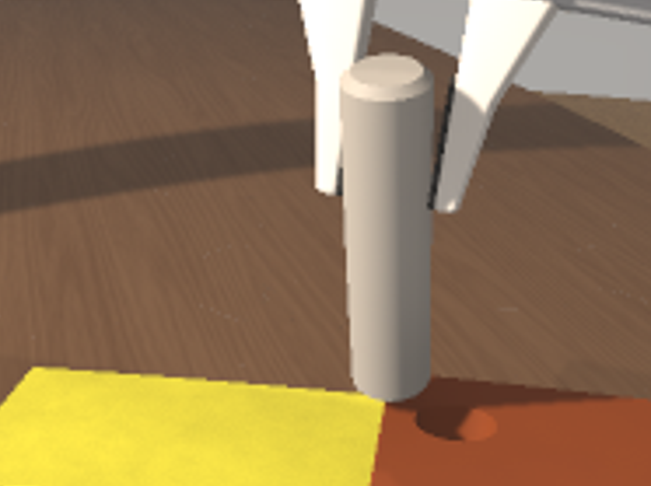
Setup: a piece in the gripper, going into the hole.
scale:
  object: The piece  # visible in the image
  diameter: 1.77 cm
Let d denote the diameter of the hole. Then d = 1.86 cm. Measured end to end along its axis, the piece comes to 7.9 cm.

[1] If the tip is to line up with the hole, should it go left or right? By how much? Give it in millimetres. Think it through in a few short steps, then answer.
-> Tip at (391, 381), hole at (456, 422)
Gap along the axis ≈ 4.5 mm
Pushed straight in, it lands at (390, 399)
Its miss has a component of 68.0 px left
Scale that way ≈ 4.41 px/mm
Offset = 68.0 / 4.41 = 15.4 mm
Answer: Right, 15.4 mm

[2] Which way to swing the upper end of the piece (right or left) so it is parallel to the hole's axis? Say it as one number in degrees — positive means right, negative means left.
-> 4

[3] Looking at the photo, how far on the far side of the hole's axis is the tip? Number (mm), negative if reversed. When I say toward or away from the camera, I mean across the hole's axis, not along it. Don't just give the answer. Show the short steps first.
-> Tip at (391, 381), hole at (456, 422)
Gap along the axis ≈ 4.5 mm
Pushed straight in, it lands at (390, 399)
Its miss has a component of 17.0 px away from the camera
Scale that way ≈ 1.86 px/mm
Offset = 17.0 / 1.86 = 9.1 mm
Answer: 9.1

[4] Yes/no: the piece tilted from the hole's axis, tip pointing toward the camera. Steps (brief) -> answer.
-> If it were straight, the piece would be seen about 66° from end-on
It's seen about 48° from end-on
Its upper end leans 66 - 48 = 18° toward the camera, so its tip points away from the camera
Answer: No
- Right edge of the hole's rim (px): (497, 426)
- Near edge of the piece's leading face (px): (389, 401)
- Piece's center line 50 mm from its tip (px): (387, 197)
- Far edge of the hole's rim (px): (456, 405)
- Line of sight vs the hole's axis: 65°
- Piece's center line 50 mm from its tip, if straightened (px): (412, 168)
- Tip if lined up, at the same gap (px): (458, 404)
